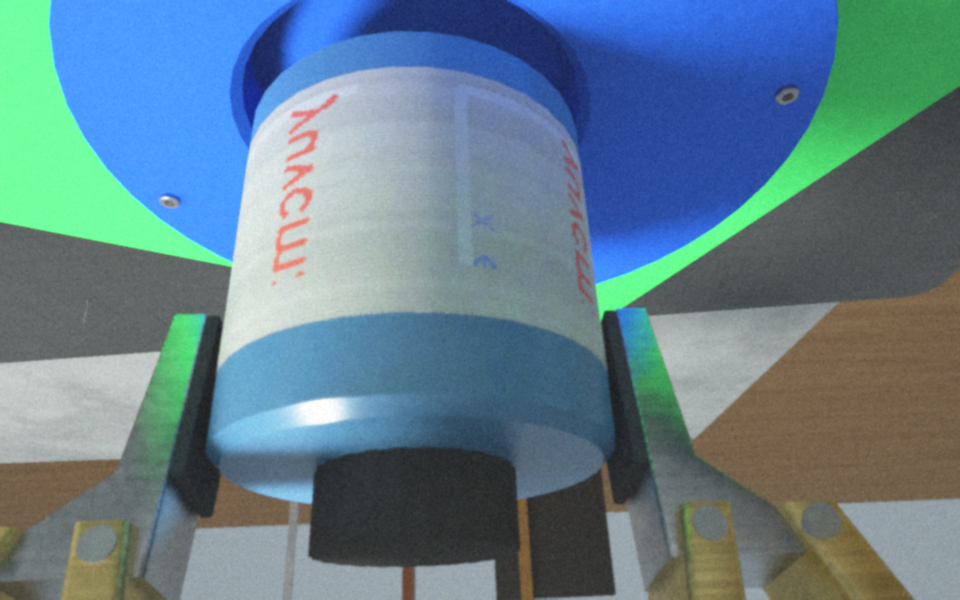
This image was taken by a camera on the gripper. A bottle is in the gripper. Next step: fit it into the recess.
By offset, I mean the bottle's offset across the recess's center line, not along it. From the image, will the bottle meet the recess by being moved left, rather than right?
Yes
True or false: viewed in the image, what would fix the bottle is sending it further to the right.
False
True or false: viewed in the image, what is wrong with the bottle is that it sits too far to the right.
True
